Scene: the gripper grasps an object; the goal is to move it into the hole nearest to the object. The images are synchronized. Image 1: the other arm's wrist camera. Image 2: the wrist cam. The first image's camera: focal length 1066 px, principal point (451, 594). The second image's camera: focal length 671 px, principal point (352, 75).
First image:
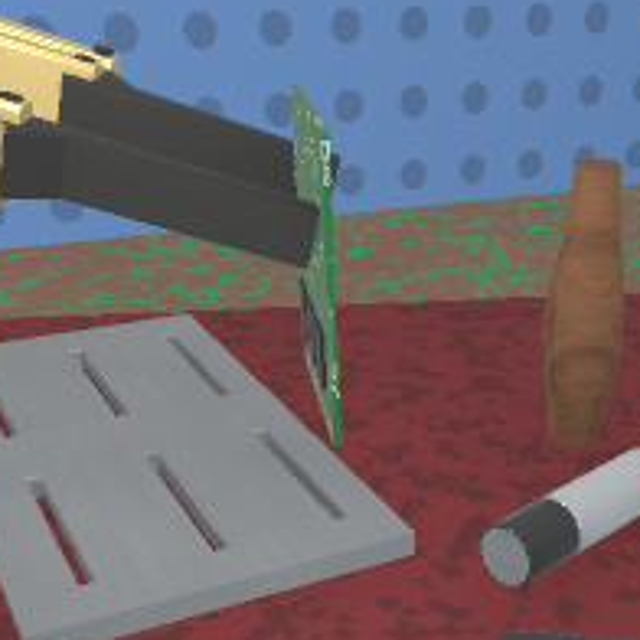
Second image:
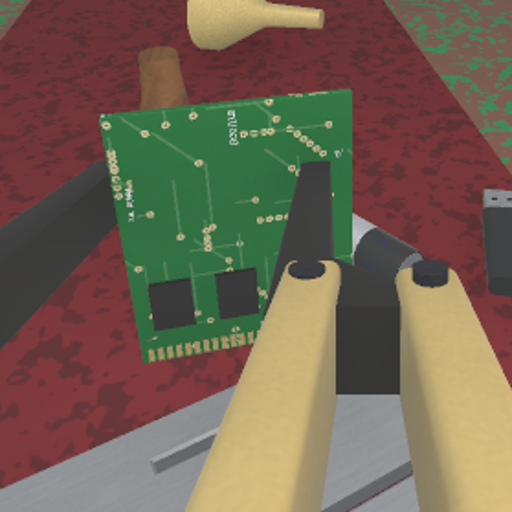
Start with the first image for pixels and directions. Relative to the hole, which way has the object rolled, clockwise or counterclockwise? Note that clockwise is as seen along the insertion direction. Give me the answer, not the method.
Clockwise

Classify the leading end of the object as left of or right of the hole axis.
Right

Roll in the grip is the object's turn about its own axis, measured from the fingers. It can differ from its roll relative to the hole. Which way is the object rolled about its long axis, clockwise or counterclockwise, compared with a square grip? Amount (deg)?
Counterclockwise, 13 deg

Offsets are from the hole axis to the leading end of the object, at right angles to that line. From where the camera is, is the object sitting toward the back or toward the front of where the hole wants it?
back

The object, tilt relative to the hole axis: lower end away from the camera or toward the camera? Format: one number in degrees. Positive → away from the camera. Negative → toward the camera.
0

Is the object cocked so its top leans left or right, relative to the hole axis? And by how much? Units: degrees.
0 deg
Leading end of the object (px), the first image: (322, 401)
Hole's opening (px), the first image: (297, 470)
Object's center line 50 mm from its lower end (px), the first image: (311, 173)
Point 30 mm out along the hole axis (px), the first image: (290, 349)
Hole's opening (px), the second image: (260, 415)
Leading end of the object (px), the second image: (251, 342)
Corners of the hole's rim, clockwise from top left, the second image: (153, 460), (349, 368), (354, 376), (157, 471)
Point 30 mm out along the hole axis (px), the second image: (252, 319)
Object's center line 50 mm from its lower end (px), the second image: (234, 157)
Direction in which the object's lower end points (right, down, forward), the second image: [0.00, 0.91, 0.42]
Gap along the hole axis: 17 mm
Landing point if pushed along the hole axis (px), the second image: (255, 393)
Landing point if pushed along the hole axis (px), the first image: (325, 466)

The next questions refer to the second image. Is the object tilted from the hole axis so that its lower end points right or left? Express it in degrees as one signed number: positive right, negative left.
0

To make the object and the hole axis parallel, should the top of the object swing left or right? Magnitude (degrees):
0 deg
